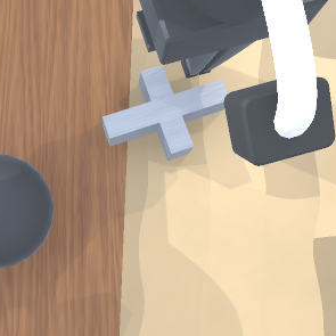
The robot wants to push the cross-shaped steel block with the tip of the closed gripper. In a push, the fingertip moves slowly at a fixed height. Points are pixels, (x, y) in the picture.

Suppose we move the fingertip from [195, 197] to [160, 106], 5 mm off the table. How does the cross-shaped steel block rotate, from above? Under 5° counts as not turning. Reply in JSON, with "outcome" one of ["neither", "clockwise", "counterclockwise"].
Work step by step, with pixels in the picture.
In the picture, it goes mostly up.
The center of mass is at [164, 113].
The push's line passes through the center of mass.
Pushing up, through the center of mass, slides it with almost no turn.
Answer: {"outcome": "neither"}
